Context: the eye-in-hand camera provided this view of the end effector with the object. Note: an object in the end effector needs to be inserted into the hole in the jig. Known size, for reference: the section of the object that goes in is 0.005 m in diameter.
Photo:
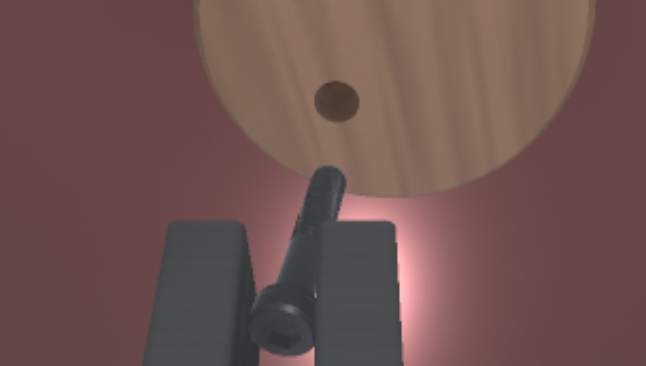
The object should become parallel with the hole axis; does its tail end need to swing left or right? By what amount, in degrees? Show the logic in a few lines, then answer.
Leading end at [329, 180]
30 mm back along its center line: [283, 327]
If it were straight, that would be at [304, 345]
The difference has a component of 23.0 px left
At about 9.23 px/mm, that's 23.0 / 9.23 = 2.5 mm
Its tail end leans asin(2.5 / 30) = 5° that way, so its leading end points right
Final answer: right, 5°
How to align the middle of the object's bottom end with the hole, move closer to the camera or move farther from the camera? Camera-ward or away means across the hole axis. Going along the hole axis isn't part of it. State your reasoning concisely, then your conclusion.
Leading end at [329, 180], hole at [336, 102]
Gap along the axis ≈ 12.1 mm
Pushed straight in, it lands at [336, 132]
Its miss has a component of 29.3 px farther from the camera
Scale that way ≈ 6.0 px/mm
Offset = 29.3 / 6.0 = 4.9 mm
Final answer: closer
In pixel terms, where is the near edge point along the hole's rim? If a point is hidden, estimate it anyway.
[339, 81]
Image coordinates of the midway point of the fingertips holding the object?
[287, 277]
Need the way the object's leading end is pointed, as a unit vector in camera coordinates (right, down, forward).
[0.15, -0.66, 0.74]
